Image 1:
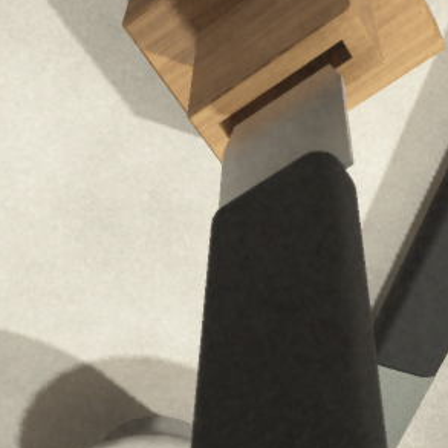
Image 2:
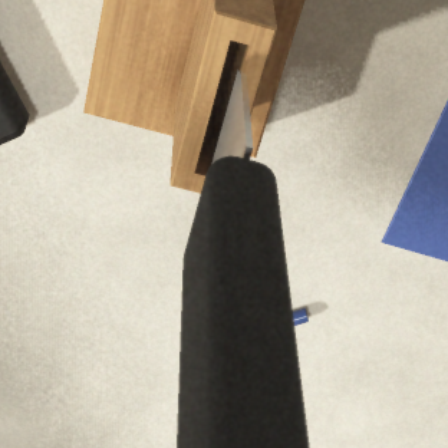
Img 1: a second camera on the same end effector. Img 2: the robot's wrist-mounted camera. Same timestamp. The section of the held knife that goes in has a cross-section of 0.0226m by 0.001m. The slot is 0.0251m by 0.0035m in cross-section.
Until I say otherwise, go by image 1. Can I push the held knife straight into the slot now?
Yes. It's lined up and straight, so push it straight in.
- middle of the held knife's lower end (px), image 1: [281, 97]
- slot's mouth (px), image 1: [283, 91]
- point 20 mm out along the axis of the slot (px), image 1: [285, 142]
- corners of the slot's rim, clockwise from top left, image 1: [217, 123], [341, 39], [352, 57], [229, 139]
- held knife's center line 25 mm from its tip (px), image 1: [282, 165]
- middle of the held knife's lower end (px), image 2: [224, 122]
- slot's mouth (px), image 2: [220, 112]
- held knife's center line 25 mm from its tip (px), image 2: [227, 183]
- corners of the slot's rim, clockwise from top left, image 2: [230, 40], [249, 45], [211, 177], [194, 173]
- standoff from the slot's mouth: 4.0 mm
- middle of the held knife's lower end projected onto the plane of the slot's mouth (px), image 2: [224, 113]
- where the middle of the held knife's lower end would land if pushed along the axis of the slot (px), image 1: [281, 87]
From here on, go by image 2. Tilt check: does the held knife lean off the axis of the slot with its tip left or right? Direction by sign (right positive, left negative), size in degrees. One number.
0
